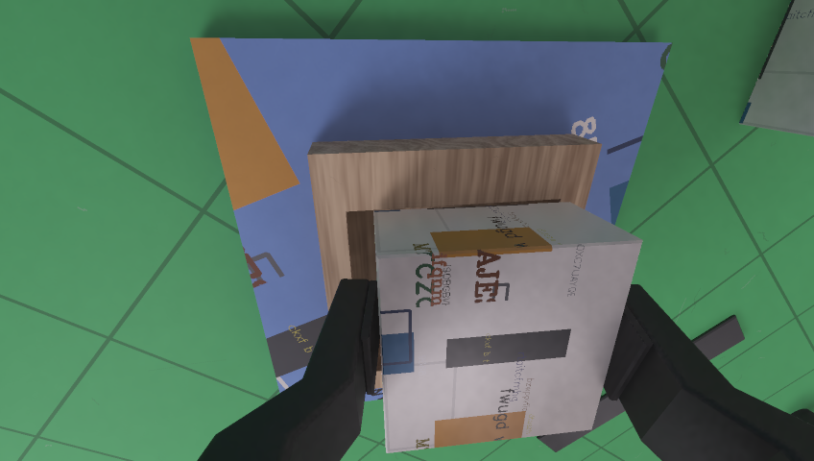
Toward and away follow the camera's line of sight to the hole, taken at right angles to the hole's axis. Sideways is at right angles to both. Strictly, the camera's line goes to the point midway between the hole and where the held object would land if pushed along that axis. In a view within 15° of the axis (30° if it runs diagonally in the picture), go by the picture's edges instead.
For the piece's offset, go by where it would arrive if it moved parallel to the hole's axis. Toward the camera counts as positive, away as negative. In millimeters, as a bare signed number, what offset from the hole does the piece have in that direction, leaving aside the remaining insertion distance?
2.1
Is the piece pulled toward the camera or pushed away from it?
pulled
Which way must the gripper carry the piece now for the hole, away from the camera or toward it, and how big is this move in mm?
Away from the camera, 2.1 mm.
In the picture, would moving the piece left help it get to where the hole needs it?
Yes
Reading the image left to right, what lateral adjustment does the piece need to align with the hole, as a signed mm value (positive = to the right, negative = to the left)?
-4.7 mm
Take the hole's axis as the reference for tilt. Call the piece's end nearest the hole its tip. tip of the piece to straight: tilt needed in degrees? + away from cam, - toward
-6°
